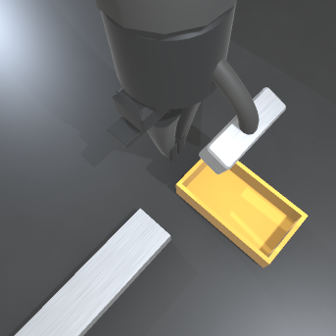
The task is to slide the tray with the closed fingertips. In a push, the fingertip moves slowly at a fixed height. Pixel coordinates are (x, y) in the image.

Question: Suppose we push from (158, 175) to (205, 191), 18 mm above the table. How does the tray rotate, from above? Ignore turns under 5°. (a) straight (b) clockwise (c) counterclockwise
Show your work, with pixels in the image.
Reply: In the image, it goes mostly right.
The center of mass is at (238, 204).
The push's line passes through the center of mass.
Pushing right, through the center of mass, slides it with almost no turn.
Answer: a
